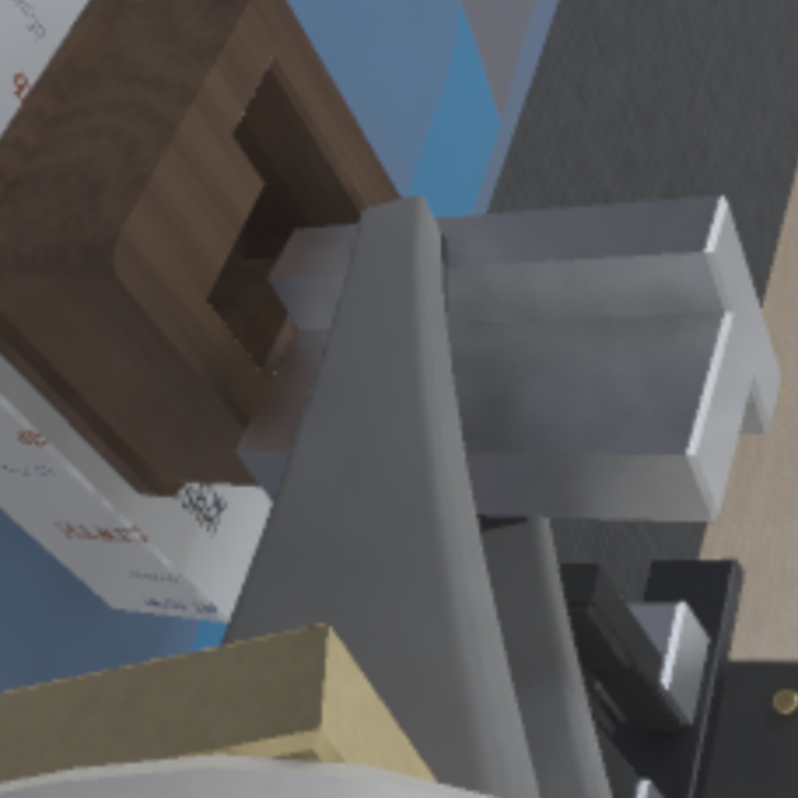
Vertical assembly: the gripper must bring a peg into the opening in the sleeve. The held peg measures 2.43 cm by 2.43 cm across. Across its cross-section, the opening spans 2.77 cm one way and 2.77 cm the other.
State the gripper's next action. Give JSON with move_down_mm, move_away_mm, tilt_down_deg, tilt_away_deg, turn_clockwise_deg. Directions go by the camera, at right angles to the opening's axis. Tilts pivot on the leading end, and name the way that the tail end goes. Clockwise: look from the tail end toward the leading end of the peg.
{"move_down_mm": -16.5, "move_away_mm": 8.1, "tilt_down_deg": 2, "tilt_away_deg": 0, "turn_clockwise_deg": -6}
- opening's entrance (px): (286, 240)
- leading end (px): (296, 391)
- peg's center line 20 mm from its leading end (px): (463, 388)
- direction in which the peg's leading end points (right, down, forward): [-0.88, 0.02, 0.47]
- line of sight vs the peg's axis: 56 degrees
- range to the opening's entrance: 16.4 cm
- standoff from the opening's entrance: 6.9 mm
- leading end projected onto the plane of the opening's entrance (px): (244, 389)
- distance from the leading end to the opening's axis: 18.4 mm
